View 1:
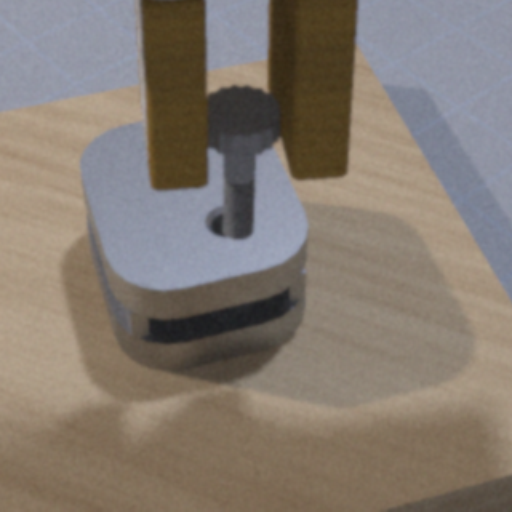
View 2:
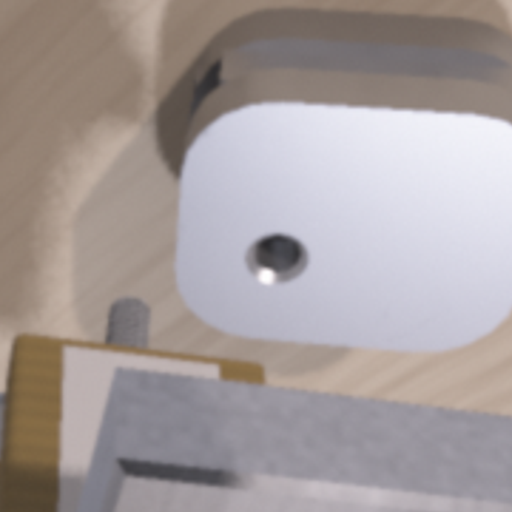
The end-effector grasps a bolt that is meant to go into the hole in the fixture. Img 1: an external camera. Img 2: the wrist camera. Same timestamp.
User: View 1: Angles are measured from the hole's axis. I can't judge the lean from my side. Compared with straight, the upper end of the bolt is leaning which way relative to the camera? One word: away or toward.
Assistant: away
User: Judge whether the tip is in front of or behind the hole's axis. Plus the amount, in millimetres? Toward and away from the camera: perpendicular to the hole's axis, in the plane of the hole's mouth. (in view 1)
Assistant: 17.0 mm in front
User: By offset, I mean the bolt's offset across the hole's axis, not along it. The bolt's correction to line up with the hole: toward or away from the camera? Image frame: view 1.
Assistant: Away
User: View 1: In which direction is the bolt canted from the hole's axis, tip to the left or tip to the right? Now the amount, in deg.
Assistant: 1.3° left
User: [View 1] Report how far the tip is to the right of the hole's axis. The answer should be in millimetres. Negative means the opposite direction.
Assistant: 1.7
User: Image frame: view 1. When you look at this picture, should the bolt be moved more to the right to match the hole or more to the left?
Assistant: left
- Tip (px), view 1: (238, 230)
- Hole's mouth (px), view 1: (227, 221)
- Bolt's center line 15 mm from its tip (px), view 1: (239, 157)
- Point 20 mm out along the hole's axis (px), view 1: (225, 135)
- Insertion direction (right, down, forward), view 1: [0.01, 0.75, 0.67]
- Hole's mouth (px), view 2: (276, 258)
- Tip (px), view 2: (130, 310)
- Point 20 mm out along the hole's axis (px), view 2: (271, 368)
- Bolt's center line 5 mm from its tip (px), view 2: (126, 340)
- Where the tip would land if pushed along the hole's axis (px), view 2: (143, 229)
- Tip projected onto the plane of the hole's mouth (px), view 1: (239, 295)
